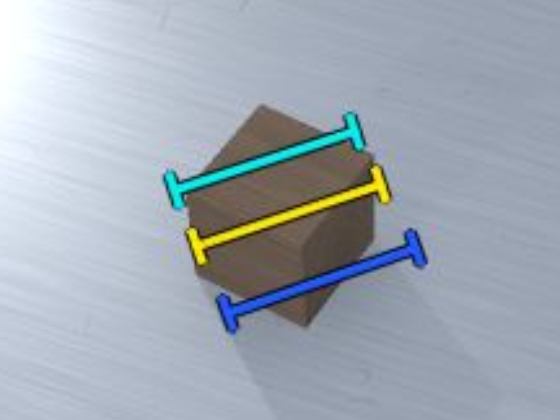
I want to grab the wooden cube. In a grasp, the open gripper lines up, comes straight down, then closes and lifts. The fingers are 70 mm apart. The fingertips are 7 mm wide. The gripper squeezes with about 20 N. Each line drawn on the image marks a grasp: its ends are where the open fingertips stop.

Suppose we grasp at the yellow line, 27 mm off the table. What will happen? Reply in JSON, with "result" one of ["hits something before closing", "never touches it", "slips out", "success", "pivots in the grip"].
{"result": "success"}
